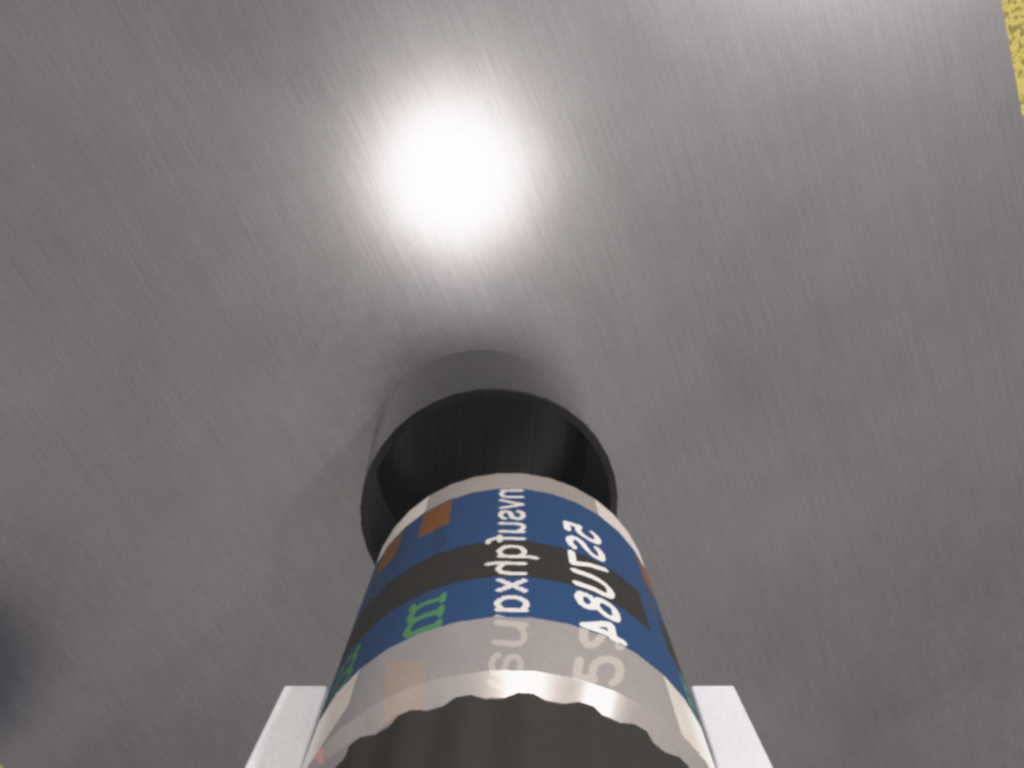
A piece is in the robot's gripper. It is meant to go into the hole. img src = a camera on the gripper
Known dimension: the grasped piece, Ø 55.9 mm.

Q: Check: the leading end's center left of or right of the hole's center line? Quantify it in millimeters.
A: 0.5 mm right
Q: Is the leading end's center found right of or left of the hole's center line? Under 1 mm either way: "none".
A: none
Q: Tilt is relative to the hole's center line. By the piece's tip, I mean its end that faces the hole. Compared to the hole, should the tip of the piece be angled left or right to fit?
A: Left.
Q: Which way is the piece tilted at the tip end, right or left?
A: Right
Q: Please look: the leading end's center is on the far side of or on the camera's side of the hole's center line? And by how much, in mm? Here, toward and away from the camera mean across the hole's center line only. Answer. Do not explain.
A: 2.5 mm to the far side
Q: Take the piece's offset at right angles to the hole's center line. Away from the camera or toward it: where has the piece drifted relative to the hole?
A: Away from it
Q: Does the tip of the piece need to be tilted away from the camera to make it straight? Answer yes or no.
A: no
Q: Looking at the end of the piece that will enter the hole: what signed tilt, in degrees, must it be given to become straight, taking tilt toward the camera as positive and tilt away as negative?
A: 2°
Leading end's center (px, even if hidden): (509, 597)
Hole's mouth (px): (491, 512)
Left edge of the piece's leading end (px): (385, 615)
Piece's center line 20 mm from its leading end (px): (509, 657)
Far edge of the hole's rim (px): (511, 615)
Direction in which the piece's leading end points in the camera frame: [0.00, -0.26, 0.97]
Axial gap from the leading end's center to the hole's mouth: 34.0 mm
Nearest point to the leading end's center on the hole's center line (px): (505, 587)
